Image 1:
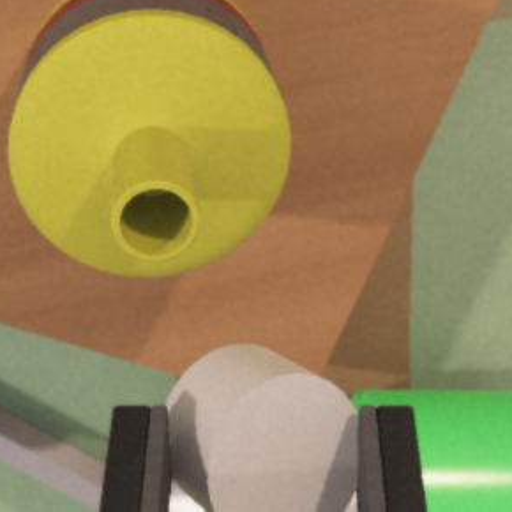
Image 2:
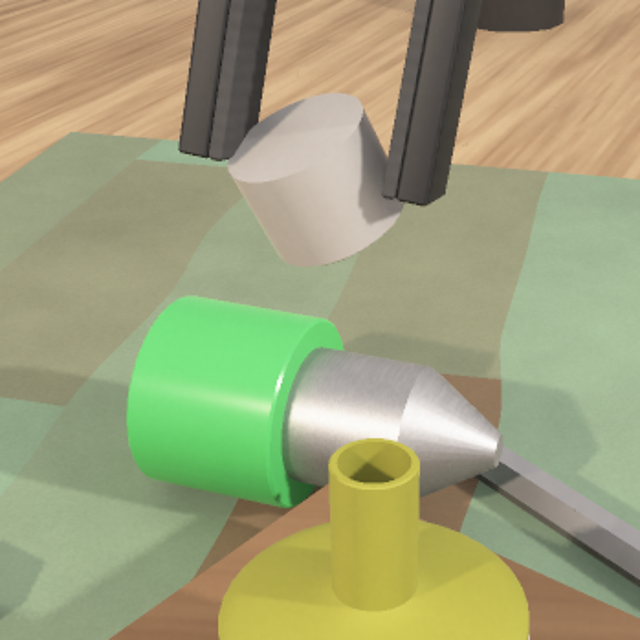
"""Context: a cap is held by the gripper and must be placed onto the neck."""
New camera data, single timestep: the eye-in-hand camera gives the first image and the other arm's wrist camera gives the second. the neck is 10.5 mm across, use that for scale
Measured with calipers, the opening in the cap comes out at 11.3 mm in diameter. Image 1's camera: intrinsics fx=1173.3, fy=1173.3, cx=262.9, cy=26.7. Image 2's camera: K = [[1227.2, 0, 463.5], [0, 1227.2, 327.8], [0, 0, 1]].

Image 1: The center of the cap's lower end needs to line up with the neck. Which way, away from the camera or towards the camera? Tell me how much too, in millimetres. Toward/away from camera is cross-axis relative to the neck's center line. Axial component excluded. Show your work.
Image 1: leading end at x=234, y=423, neck at x=156, y=222
Image 2: leading end at x=340, y=222, neck at x=374, y=462
Let g be the gap along the axis, d the offset away from image 1's camera, and s the offset to the right in image 1
s ≈ 6.0 mm
In image 1 it looks 20.6 mm out along the axis: 0.44 g + 0.9 d - 0.04 s = 20.6
In image 2 it looks 27.3 mm out along the axis: 0.83 g + 0.55 d + 0.11 s = 27.3
Solving: g = 24.8 mm, d = 11.0 mm
=> Towards, 11.0 mm
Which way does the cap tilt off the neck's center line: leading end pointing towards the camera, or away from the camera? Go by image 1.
Away
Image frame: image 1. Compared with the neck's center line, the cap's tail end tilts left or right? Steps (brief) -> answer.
Leading end at x=234, y=423
10 mm back along its center line: x=278, y=455
If it were straight, that would be at x=244, y=489
The difference has a component of 38.1 px right
At about 10.76 px/mm, that's 38.1 / 10.76 = 3.5 mm
Its tail end leans asin(3.5 / 10) = 20° that way, so its leading end points left
=> Right
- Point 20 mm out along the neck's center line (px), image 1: x=161, y=309
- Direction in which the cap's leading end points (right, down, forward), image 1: [-0.44, 0.01, 0.90]
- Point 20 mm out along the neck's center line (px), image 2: x=373, y=306
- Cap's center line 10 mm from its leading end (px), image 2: x=302, y=151
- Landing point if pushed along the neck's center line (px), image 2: x=344, y=406
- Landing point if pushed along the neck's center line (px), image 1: x=215, y=300
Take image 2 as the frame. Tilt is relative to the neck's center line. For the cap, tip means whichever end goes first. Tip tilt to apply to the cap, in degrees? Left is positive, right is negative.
+23°
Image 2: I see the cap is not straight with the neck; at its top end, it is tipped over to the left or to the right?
It is tipped to the left.
